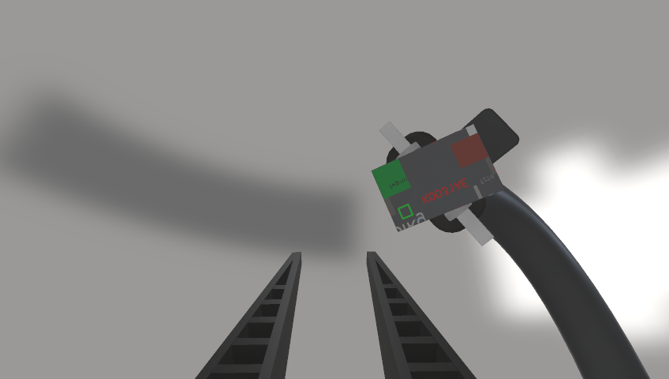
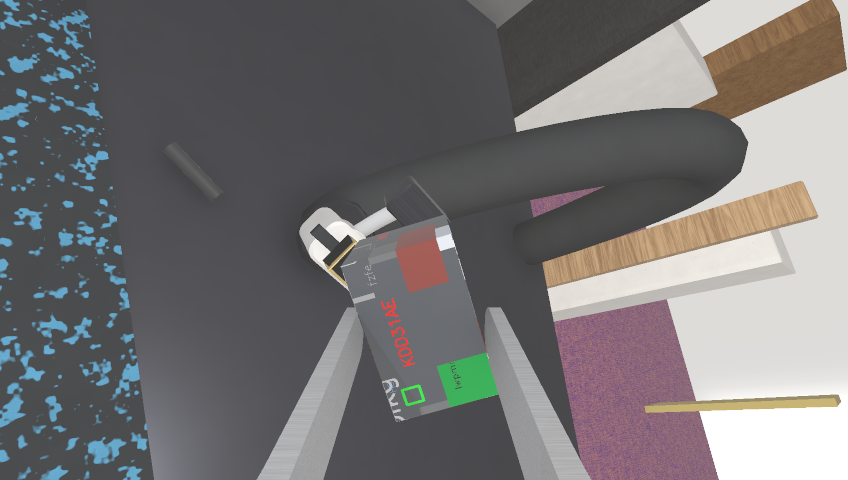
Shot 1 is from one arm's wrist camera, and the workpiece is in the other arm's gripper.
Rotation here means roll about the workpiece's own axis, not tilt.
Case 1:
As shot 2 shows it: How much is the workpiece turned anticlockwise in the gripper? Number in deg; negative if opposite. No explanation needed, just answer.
17
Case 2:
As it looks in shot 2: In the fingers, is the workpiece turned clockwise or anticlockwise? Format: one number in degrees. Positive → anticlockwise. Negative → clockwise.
17
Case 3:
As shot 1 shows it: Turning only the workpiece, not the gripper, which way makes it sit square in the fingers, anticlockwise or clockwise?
Anticlockwise
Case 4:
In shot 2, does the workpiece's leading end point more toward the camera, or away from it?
Away
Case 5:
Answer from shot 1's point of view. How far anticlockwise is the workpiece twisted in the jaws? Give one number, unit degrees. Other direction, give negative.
-17
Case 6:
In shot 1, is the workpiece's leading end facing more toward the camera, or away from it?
Toward
